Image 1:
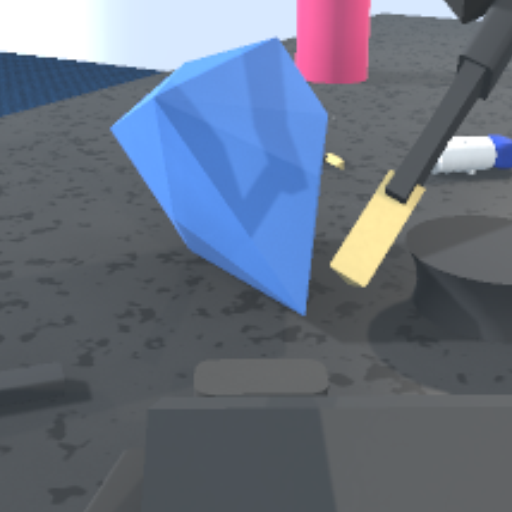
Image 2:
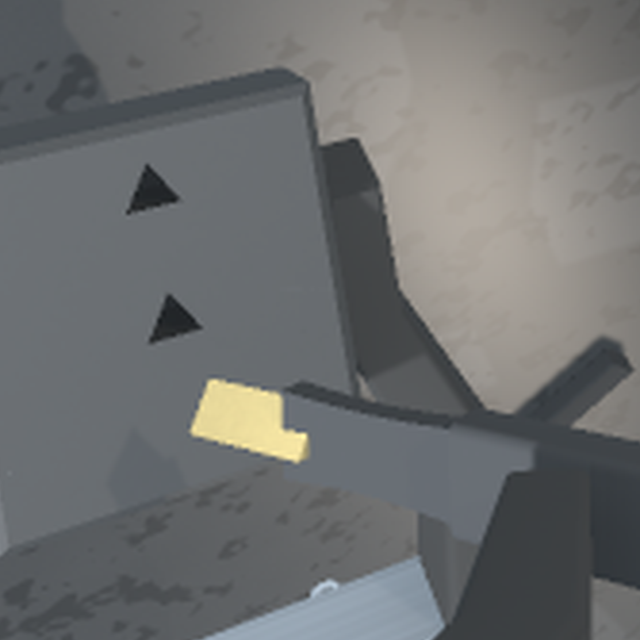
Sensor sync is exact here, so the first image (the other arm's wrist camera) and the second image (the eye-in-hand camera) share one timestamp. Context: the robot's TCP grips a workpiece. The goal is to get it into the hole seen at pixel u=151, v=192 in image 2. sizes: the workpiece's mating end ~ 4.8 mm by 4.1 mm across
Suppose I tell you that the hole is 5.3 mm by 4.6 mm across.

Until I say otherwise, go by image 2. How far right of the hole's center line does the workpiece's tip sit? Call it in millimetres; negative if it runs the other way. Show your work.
Leading end at (209, 408), hole at (151, 192)
Gap along the axis ≈ 13.8 mm
Pushed straight in, it lands at (193, 363)
Its miss has a component of 44.8 px right
Scale that way ≈ 10.6 px/mm
Offset = 44.8 / 10.6 = 4.2 mm
=> 4.2
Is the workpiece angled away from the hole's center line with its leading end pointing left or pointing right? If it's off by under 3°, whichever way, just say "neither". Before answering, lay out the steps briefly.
Leading end at (209, 408)
30 mm back along its center line: (469, 472)
If it were straight, that would be at (262, 551)
The difference has a component of 226.4 px right
At about 13.52 px/mm, that's 226.4 / 13.52 = 16.7 mm
Its tail end leans asin(16.7 / 30) = 34° that way, so its leading end points left
=> left
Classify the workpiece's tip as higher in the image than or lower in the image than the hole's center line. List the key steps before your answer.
Leading end at (209, 408), hole at (151, 192)
Gap along the axis ≈ 13.8 mm
Pushed straight in, it lands at (193, 363)
Its miss has a component of 175.3 px down in the image
Scale that way ≈ 10.16 px/mm
Offset = 175.3 / 10.16 = 17.3 mm
=> lower
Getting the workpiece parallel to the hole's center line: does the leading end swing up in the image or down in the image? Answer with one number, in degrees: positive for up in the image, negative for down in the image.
1
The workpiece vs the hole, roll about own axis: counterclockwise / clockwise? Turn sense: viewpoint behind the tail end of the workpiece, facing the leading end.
clockwise
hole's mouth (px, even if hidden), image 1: (330, 422)
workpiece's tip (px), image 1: (347, 279)
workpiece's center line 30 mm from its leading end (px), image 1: (473, 77)
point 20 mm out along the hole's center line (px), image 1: (326, 264)
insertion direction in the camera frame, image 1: [0.01, 0.90, -0.44]
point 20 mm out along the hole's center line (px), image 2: (170, 235)
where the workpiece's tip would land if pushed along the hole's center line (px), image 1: (352, 408)
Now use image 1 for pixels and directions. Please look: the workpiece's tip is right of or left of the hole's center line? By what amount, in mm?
right, 2.5 mm
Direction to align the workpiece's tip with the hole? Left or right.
left
